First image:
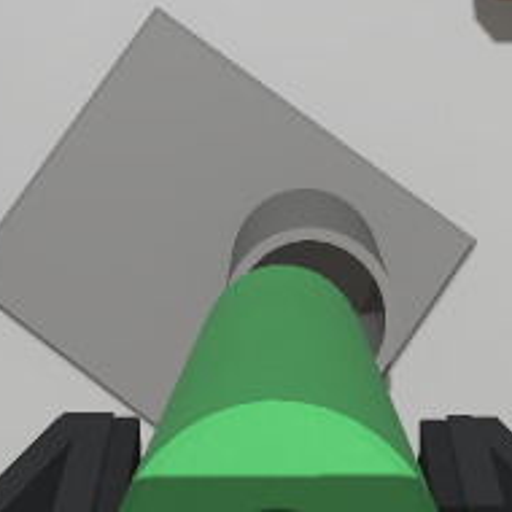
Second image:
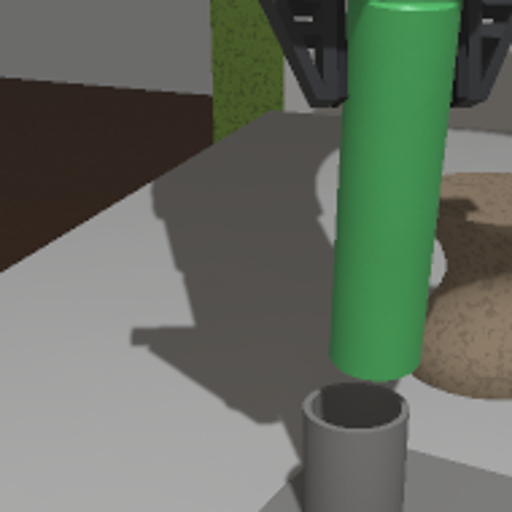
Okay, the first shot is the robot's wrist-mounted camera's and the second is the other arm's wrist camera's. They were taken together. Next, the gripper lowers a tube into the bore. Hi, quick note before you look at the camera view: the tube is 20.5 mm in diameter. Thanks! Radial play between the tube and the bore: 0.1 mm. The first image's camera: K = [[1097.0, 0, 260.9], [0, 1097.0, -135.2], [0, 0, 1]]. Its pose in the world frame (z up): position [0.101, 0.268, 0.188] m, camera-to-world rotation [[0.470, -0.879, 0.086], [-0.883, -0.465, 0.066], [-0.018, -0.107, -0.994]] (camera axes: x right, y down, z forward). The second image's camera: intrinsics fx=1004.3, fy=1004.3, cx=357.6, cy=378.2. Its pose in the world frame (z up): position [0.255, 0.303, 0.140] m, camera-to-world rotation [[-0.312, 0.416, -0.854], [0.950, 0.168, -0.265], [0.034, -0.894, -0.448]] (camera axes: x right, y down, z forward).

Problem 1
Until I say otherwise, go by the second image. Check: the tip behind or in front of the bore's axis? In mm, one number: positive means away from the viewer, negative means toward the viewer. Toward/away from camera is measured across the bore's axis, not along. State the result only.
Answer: 1.0
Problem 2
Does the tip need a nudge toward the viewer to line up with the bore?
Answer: yes
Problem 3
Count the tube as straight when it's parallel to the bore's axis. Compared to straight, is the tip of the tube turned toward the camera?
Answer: No
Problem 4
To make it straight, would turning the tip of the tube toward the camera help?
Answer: Yes
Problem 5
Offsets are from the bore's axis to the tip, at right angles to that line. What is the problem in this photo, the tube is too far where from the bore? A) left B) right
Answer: B
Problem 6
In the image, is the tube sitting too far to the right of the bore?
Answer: Yes
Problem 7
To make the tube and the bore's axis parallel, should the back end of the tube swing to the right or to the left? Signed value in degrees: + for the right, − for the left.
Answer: -2
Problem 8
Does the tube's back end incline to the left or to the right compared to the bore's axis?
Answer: right
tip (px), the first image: (282, 351)
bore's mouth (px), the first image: (309, 318)
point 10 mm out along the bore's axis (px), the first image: (311, 342)
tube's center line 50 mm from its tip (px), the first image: (280, 463)
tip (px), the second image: (374, 354)
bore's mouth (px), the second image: (356, 406)
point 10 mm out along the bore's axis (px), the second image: (357, 366)
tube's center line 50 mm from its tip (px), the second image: (392, 139)
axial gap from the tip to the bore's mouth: 12.7 mm
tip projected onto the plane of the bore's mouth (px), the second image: (372, 405)
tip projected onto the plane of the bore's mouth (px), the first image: (282, 320)
